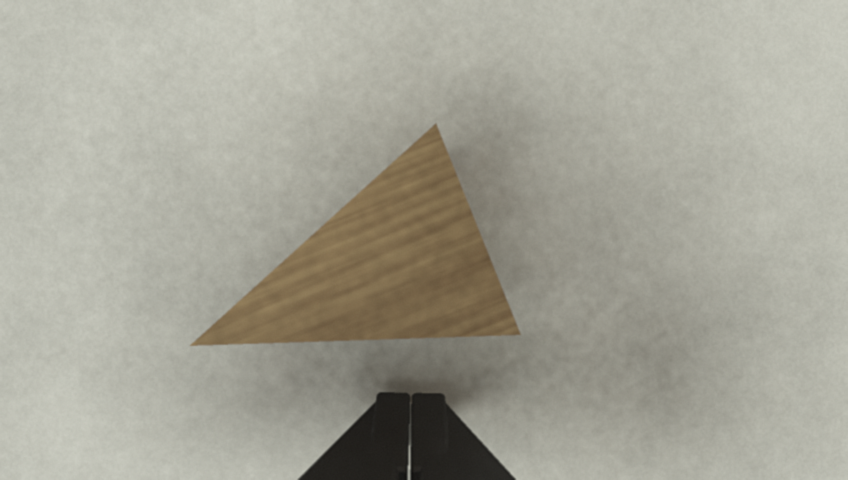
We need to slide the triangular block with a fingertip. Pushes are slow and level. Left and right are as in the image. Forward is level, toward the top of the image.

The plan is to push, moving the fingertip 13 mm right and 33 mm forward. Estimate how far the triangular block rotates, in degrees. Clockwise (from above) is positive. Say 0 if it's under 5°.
-25

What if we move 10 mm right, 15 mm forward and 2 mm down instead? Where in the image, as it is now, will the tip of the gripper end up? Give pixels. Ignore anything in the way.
(461, 342)

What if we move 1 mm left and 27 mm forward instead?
(405, 281)
